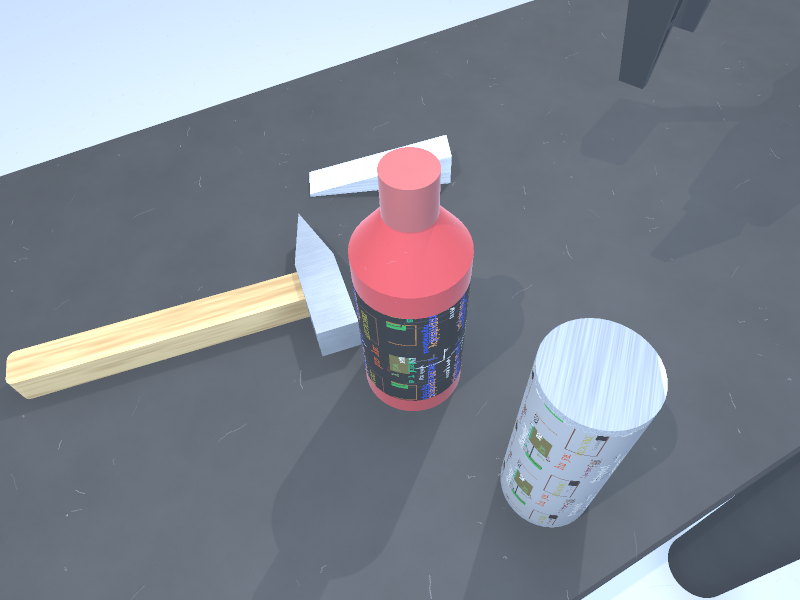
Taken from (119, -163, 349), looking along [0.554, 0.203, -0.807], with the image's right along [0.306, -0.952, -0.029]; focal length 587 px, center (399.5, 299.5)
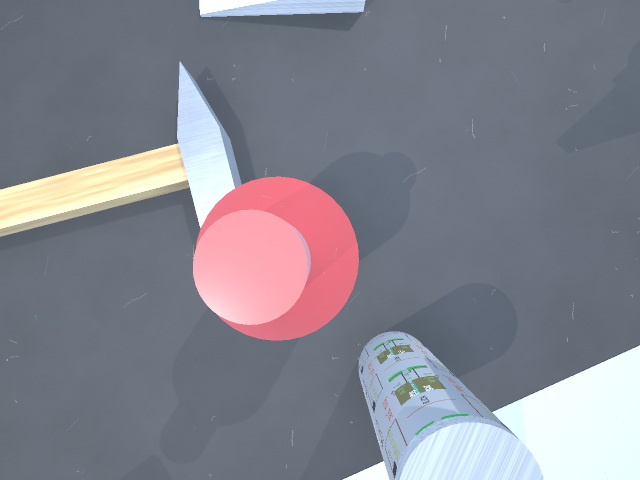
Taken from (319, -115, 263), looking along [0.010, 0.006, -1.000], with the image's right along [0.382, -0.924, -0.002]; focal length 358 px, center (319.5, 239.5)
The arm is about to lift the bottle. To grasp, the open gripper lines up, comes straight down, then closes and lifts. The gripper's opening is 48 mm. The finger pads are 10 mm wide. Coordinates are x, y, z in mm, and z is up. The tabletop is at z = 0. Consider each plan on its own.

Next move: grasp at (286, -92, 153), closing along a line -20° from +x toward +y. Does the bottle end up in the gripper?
No.

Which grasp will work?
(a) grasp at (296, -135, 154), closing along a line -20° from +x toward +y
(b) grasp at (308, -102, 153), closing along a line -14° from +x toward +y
(b)

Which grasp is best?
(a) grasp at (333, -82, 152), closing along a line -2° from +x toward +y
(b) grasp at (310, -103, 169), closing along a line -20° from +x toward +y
(b)

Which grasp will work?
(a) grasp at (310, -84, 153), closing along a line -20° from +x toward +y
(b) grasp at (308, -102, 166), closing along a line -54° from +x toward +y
(b)

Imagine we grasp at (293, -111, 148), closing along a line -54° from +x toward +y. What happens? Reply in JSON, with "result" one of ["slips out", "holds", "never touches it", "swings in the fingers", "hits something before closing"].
{"result": "slips out"}
